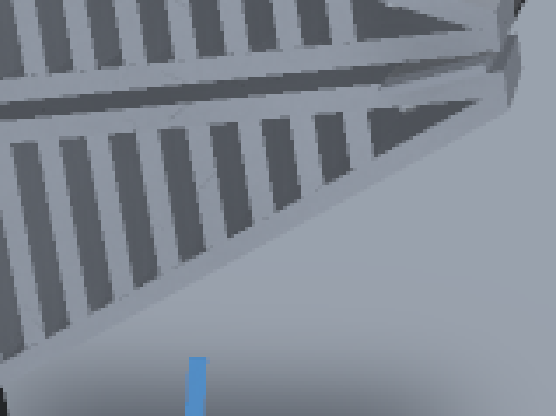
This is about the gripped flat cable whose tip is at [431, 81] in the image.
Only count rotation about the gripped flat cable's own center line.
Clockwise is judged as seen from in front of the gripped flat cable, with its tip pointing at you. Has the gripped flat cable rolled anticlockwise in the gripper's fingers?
Yes
